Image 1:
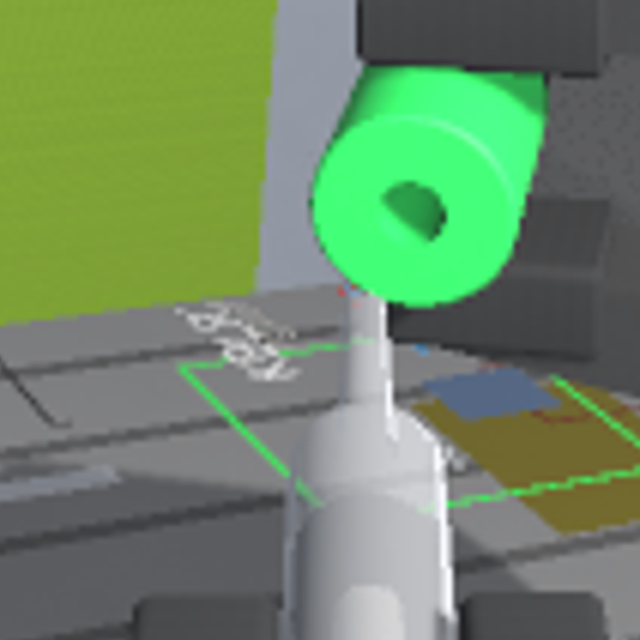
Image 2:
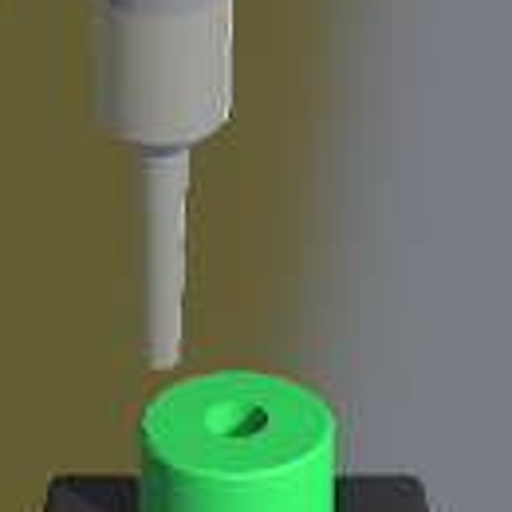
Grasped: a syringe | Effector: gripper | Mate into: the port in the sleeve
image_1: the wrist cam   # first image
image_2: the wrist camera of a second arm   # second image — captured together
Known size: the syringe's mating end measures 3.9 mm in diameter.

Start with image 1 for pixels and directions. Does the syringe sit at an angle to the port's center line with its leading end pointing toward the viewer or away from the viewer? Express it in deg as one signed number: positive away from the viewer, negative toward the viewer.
5
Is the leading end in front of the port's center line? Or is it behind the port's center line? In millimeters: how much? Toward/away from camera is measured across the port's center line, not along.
6.7 mm behind
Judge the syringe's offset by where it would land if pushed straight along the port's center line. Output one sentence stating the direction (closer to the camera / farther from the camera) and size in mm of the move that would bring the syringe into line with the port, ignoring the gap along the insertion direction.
Move it 6.7 mm closer to the camera.
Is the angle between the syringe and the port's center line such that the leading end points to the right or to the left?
left
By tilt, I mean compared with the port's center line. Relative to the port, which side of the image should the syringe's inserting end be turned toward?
Right
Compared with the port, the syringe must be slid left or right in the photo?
Right
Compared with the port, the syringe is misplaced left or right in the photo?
Left
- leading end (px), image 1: (364, 311)
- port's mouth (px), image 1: (411, 214)
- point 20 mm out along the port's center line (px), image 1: (364, 346)
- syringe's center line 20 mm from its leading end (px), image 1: (366, 449)
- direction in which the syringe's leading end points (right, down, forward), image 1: [0.00, -0.28, 0.96]
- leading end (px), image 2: (160, 356)
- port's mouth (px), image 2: (236, 419)
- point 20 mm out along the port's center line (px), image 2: (236, 183)
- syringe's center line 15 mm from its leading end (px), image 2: (161, 199)
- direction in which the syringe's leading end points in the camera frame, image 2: [-0.03, 0.90, 0.44]
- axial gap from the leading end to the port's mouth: 3.9 mm
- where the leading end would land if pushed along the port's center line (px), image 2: (160, 399)
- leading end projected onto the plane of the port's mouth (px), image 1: (373, 287)
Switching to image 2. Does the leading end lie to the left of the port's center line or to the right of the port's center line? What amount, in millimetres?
6.0 mm left
